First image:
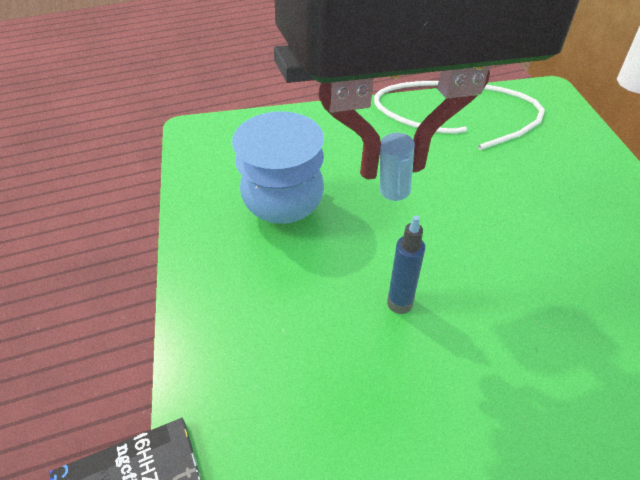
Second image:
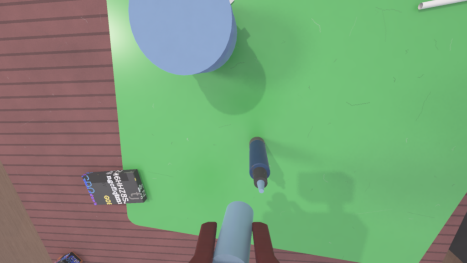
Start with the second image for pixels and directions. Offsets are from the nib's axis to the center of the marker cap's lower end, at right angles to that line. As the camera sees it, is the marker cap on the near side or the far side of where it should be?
the near side
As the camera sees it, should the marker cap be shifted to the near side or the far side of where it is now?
the far side
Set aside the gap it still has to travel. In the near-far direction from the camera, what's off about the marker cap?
It's too near the camera.
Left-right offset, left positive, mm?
12.8 mm
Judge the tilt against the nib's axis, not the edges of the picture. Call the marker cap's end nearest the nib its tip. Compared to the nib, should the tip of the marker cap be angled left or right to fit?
Left.
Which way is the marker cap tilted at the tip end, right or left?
Right
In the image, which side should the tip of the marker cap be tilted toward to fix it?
Left
